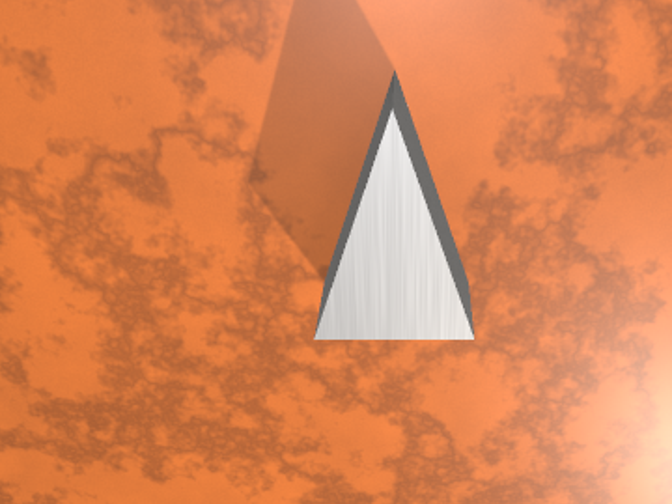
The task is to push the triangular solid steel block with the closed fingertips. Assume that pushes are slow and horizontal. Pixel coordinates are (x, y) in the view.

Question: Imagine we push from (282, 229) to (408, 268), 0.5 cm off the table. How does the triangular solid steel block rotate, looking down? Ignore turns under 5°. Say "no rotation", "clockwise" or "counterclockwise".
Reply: counterclockwise
